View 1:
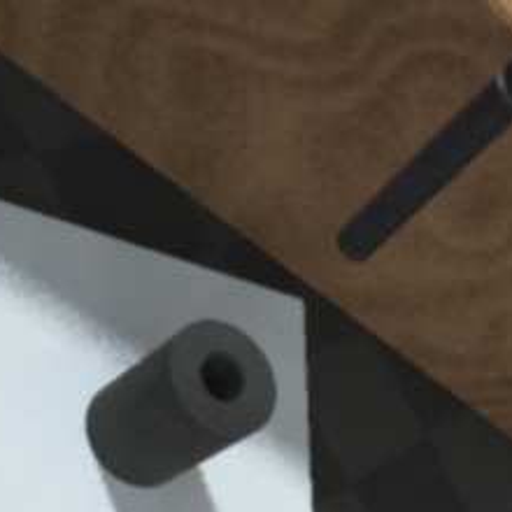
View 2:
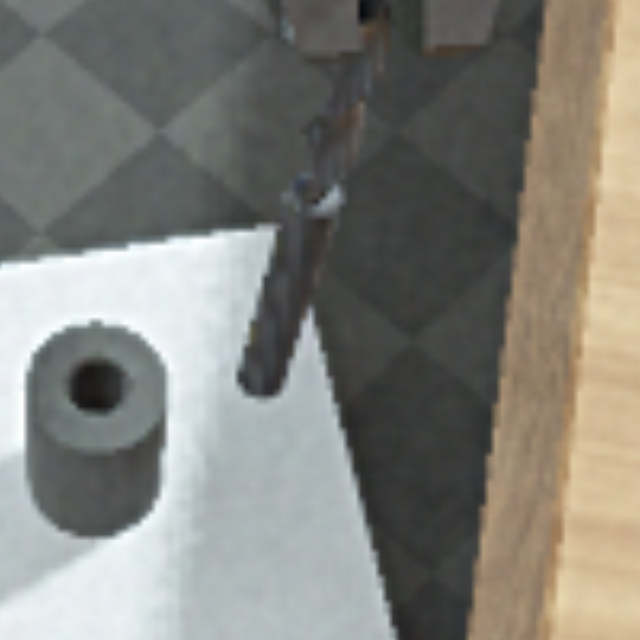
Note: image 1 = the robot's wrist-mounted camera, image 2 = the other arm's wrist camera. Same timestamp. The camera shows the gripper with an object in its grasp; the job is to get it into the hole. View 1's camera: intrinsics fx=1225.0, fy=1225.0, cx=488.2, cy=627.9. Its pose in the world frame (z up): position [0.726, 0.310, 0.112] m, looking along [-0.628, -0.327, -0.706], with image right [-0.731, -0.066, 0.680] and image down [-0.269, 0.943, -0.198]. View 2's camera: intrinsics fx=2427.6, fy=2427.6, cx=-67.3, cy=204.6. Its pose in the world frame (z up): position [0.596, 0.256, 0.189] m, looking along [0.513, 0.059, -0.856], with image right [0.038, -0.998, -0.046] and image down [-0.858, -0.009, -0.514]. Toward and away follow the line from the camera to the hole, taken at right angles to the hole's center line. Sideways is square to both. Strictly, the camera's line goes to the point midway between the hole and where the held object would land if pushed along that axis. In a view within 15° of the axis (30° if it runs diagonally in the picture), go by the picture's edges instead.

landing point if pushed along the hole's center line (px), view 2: [250, 445]
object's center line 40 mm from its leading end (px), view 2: [365, 25]
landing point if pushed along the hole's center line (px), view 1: [284, 293]
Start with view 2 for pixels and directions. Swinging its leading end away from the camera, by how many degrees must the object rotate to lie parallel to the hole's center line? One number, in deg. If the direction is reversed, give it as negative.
4.8
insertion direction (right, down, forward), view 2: [0.05, 0.51, 0.86]
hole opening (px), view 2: [96, 385]
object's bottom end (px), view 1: [350, 247]
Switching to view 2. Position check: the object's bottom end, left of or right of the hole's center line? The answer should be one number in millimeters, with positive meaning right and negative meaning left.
12
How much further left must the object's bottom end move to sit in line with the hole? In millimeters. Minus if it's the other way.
12
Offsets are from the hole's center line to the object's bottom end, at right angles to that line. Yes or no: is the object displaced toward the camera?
Yes
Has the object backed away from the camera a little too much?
No
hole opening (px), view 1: [224, 378]
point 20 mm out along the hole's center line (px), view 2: [100, 255]
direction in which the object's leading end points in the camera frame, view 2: [-0.04, 0.58, 0.82]
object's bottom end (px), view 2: [260, 381]
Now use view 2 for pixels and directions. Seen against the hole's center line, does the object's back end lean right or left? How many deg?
right, 4.5°
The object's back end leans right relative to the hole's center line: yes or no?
yes
